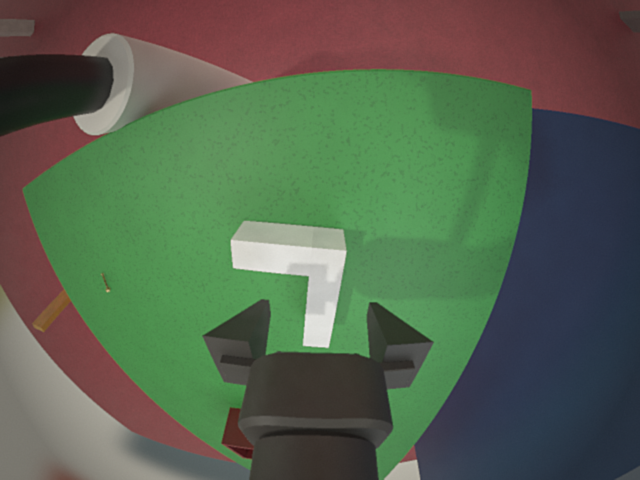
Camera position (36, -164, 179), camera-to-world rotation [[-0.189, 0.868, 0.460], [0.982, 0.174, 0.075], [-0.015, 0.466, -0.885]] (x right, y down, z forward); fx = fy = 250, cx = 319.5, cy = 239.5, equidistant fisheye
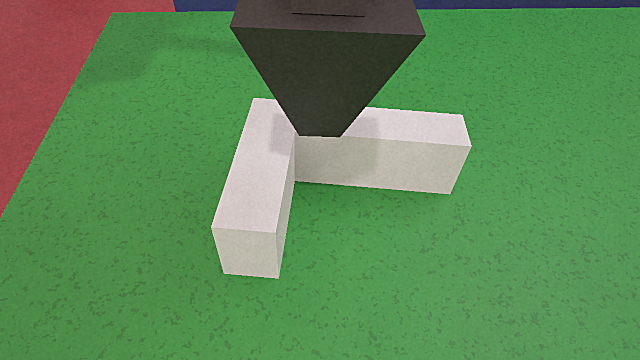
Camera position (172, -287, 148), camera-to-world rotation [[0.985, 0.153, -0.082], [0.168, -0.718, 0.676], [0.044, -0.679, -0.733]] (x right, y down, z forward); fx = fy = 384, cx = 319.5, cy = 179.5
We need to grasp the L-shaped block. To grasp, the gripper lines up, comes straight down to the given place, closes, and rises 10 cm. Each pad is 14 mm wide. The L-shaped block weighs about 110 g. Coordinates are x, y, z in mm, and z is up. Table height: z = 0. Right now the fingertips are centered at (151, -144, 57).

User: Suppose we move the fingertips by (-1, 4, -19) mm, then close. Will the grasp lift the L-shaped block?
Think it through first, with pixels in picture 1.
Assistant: Open fingertips: (279, 289) and (369, 291)
Their height above the table: 38 mm
Way in: clear.
Between the pads: nothing. They close 4 mm short of it.
Answer: No.
